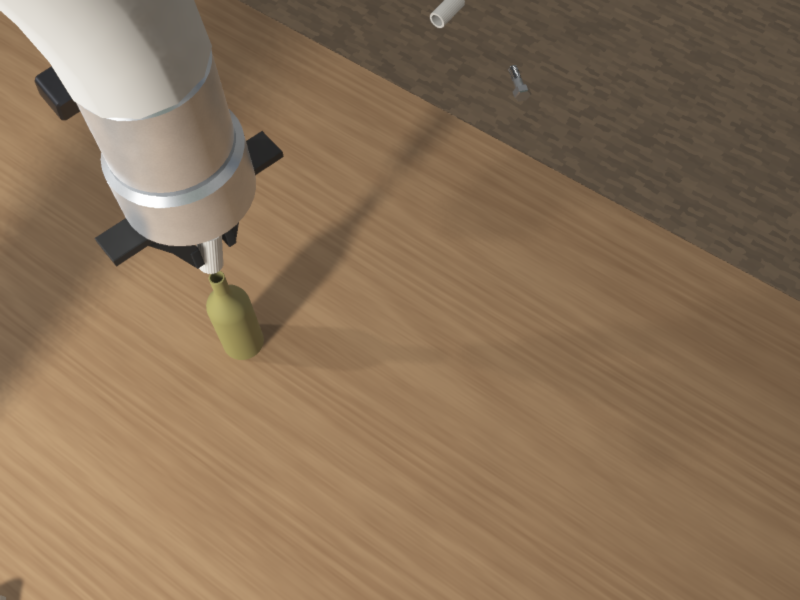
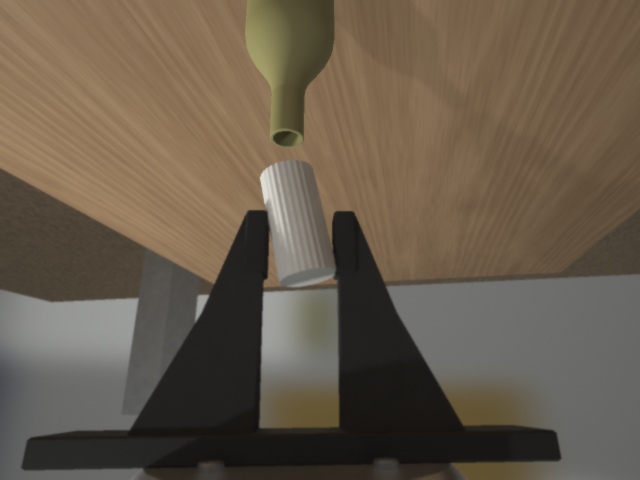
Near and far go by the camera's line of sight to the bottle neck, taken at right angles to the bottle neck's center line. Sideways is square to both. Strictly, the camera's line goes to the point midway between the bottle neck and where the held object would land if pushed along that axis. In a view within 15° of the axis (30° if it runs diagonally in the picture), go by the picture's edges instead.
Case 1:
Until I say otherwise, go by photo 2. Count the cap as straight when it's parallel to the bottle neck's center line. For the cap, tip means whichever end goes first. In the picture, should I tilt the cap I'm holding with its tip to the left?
No
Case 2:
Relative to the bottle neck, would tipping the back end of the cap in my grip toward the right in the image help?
No
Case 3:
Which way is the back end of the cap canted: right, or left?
It's canted right.
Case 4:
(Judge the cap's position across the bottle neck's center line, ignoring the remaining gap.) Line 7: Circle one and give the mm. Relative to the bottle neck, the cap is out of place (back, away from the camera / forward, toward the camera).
Forward, toward the camera, 2 mm
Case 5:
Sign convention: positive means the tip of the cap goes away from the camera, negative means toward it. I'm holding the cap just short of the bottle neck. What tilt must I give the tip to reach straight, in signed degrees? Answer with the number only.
-2
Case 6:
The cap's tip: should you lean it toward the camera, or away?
toward
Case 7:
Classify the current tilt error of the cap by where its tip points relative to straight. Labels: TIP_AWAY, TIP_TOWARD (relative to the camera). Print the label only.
TIP_AWAY
